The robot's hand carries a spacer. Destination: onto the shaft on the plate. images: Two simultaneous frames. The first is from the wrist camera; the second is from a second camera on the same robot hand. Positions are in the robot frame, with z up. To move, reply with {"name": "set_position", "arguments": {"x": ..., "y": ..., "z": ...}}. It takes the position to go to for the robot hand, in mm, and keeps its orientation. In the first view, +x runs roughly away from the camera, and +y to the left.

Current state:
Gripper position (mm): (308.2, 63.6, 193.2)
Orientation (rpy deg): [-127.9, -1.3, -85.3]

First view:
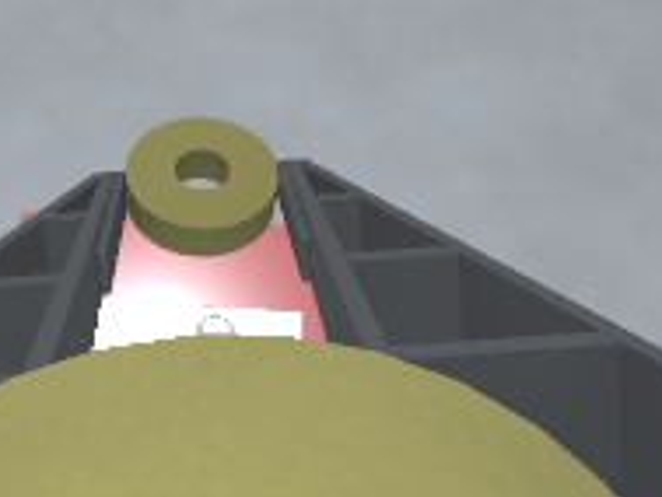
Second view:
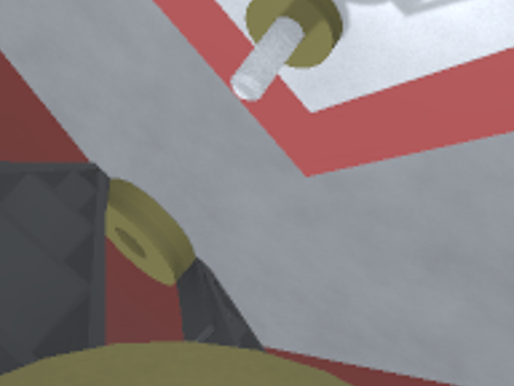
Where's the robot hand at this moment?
(308.2, 63.6, 193.2)

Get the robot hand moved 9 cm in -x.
{"name": "set_position", "arguments": {"x": 218.2, "y": 63.6, "z": 193.2}}

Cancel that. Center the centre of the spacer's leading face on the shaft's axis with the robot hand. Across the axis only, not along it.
{"name": "set_position", "arguments": {"x": 303.0, "y": 61.1, "z": 193.2}}
